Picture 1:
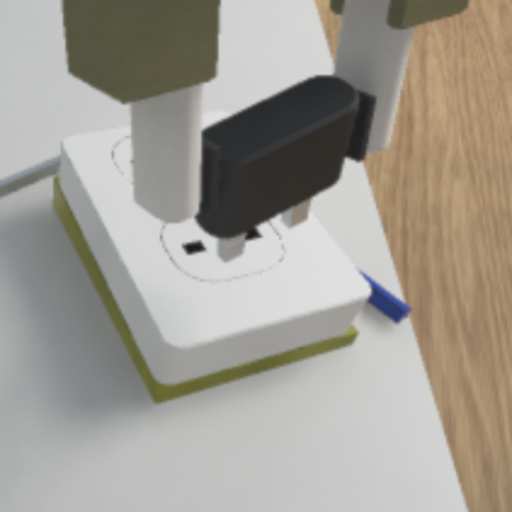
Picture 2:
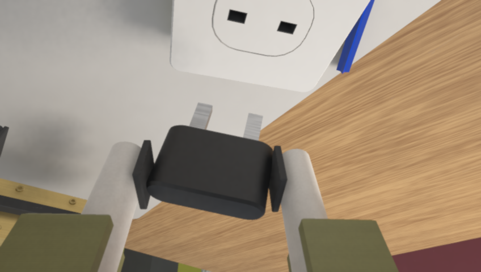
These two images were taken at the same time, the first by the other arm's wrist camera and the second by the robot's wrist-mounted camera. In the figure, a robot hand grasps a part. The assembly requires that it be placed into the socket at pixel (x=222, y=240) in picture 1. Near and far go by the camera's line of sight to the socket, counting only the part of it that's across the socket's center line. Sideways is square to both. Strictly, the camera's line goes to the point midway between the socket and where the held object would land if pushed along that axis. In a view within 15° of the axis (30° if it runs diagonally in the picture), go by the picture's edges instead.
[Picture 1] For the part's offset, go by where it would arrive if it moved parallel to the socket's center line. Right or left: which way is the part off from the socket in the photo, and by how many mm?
Right, 11 mm
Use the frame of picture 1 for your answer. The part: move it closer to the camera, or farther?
Farther
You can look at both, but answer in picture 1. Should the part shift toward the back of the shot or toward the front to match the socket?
Toward the back
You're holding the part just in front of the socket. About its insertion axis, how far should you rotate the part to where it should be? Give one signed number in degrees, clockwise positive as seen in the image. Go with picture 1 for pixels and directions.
+8°
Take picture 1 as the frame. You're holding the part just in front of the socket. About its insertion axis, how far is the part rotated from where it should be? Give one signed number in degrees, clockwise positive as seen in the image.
-8°
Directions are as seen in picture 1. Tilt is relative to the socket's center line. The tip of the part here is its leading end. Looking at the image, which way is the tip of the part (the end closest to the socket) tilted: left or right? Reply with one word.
right
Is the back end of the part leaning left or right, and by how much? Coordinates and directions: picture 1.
Left, 9°
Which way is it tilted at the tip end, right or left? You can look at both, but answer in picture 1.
right
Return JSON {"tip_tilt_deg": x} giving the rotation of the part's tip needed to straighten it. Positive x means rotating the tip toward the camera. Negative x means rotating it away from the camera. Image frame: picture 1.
{"tip_tilt_deg": 7}
